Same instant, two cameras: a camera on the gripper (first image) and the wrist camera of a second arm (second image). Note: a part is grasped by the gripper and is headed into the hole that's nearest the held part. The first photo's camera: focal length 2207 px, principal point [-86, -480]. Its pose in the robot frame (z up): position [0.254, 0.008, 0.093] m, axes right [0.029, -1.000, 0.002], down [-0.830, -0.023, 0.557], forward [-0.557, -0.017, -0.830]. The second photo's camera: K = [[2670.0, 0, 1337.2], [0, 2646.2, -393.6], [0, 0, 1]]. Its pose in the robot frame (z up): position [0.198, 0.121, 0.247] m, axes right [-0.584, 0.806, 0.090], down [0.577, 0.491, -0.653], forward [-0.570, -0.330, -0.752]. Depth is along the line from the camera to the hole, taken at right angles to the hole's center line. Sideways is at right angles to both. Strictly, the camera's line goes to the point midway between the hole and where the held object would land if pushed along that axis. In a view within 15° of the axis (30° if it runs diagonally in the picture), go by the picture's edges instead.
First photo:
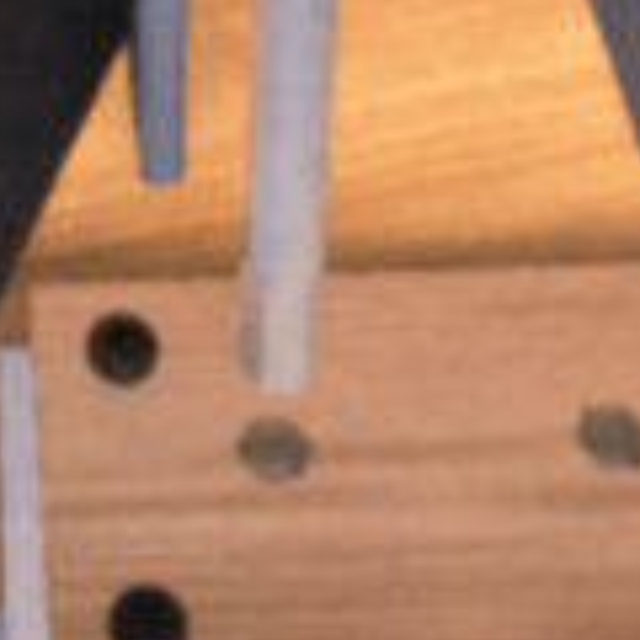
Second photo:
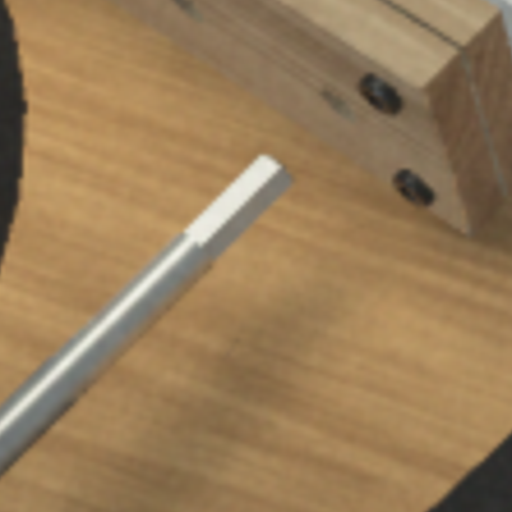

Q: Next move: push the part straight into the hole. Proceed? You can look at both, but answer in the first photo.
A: Yes. It's lined up and straight, so push it straight in.
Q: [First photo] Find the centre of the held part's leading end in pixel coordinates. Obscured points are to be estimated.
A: [276, 365]
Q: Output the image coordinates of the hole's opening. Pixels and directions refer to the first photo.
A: [274, 448]
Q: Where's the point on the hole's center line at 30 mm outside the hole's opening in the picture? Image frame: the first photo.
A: [294, 103]
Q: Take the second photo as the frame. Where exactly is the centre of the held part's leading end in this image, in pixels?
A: [278, 168]
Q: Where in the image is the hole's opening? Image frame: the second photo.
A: [339, 106]
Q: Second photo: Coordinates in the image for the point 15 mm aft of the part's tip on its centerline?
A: [154, 290]
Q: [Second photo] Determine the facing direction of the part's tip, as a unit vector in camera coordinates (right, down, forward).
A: [0.51, -0.62, 0.60]
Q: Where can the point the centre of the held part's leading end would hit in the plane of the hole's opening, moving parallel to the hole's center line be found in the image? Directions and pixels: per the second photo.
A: [340, 107]
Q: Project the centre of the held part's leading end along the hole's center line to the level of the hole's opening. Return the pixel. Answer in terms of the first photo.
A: [271, 448]
